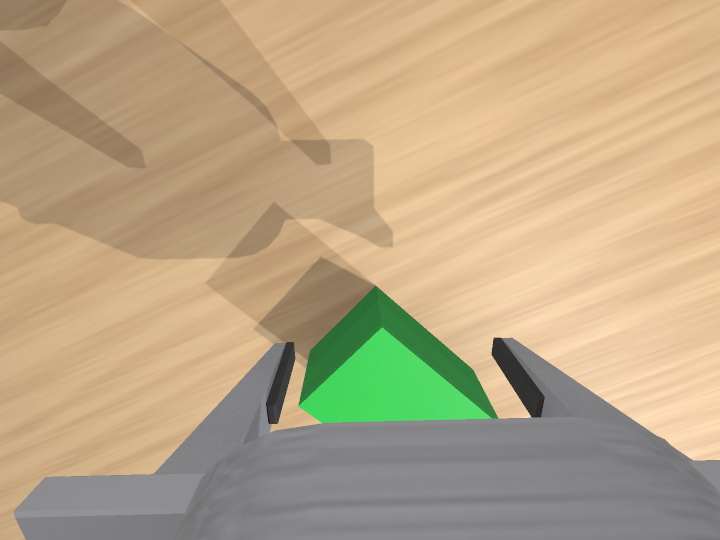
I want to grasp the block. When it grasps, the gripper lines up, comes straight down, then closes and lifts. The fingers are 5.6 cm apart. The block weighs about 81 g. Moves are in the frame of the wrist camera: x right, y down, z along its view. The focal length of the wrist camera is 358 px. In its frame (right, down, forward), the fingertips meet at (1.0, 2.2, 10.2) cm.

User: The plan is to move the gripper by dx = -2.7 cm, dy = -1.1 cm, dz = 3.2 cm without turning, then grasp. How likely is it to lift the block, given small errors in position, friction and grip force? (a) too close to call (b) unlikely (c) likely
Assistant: b

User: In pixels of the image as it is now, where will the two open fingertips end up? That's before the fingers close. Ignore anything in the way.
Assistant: (237, 302) and (387, 298)

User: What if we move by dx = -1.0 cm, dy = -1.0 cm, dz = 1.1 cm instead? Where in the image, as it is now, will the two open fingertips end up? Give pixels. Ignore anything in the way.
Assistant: (268, 311) and (446, 307)

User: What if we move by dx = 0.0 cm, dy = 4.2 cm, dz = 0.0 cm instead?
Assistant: (294, 498) and (491, 493)

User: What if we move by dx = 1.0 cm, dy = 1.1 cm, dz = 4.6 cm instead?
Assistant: (338, 351) and (474, 348)

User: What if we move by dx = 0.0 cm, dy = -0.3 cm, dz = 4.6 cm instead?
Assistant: (315, 317) and (451, 314)
